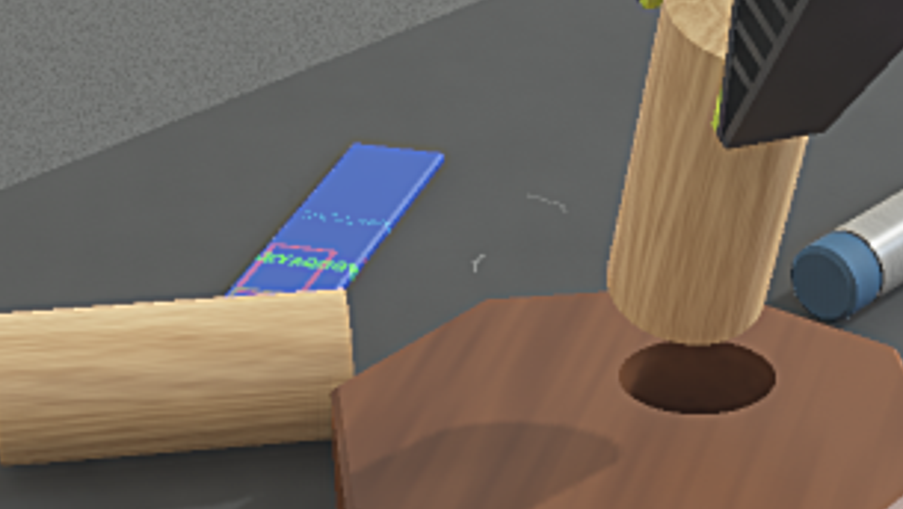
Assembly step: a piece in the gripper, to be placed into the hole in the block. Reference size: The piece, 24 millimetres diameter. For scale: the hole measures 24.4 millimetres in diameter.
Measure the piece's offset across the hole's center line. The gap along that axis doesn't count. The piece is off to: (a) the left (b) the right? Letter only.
a

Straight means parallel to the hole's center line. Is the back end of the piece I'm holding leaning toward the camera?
Yes.

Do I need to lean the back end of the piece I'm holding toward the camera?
No.

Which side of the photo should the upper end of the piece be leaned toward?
The left.

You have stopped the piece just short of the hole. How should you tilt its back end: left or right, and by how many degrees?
Left, 8.8°

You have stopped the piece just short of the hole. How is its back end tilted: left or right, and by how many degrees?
Right, 8.8°

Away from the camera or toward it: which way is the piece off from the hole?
toward

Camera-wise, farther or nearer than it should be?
Nearer
